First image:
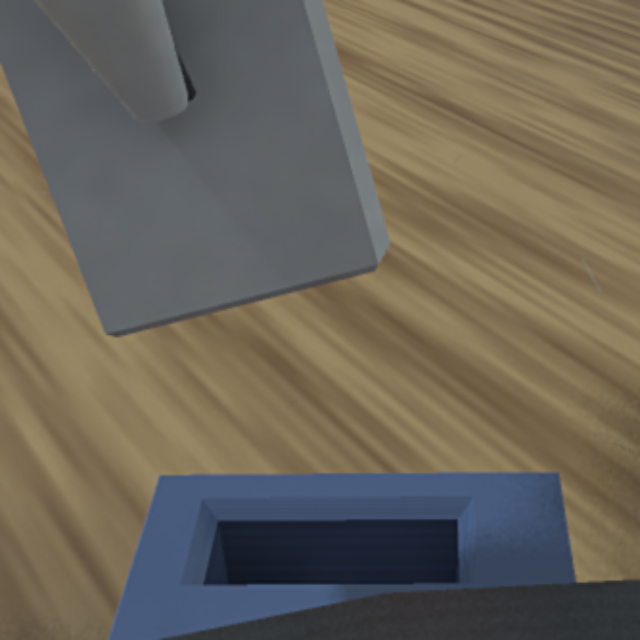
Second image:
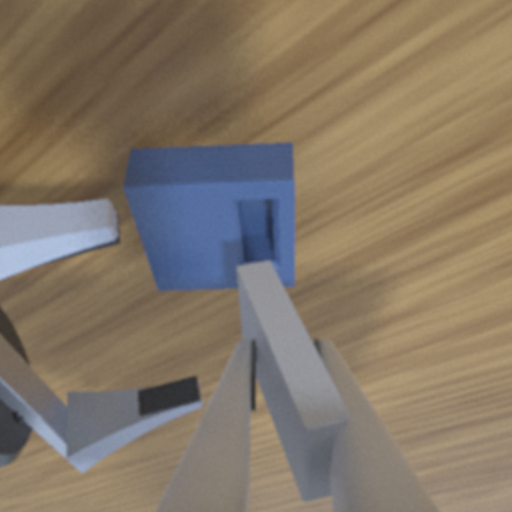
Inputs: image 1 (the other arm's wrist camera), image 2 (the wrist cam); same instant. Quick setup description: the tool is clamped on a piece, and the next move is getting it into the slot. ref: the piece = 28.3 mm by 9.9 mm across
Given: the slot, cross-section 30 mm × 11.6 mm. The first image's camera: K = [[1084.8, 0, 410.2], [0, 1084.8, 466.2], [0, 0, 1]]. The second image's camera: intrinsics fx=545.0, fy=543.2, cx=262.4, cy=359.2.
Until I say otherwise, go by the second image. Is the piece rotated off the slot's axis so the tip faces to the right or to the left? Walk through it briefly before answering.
Tip at [255, 301]
50 mm back along its center line: [307, 421]
If it were straight, that would be at [253, 455]
The difference has a component of 51.7 px to the right
At about 4.02 px/mm, that's 51.7 / 4.02 = 12.9 mm
Its rear end leans asin(12.9 / 50) = 15° that way, so its tip points to the left
Answer: Left

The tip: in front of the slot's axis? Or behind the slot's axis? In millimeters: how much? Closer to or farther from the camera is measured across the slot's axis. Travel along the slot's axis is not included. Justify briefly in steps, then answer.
The second image: tip at [255, 301], slot at [257, 237]
The first image: tip at [252, 294], slot at [333, 538]
Let g be the gap along the axis, d the offset away from the second image's camera, and s the offset to the right in the second image
s ≈ -0.5 mm
In the second image it looks 19.3 mm out along the axis: 0.71 g + 0.7 d = 19.3
In the first image it looks -6.1 mm across the axis (right is positive): 0.98 d + 0.19 s = -6.1
Solving: g = 33.2 mm, d = -6.1 mm
Answer: 6.1 mm in front

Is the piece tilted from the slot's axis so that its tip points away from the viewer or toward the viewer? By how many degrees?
16° away

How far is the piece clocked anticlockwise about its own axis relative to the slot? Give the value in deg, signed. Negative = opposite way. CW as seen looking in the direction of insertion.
-3

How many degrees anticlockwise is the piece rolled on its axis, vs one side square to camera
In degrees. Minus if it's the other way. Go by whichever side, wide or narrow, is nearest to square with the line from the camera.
-16
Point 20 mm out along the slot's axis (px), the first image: [322, 400]
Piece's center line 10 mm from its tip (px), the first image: [220, 197]
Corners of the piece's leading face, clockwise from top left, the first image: [116, 337], [144, 315], [384, 253], [374, 271]
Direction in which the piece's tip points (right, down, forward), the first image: [0.26, 0.90, 0.35]
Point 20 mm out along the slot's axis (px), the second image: [256, 281]
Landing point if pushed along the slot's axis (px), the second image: [255, 224]
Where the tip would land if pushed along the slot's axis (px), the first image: [282, 539]

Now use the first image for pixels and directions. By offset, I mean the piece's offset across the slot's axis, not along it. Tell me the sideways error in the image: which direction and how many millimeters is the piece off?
Left, 6.0 mm

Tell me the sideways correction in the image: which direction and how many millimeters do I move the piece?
Right, 6.0 mm
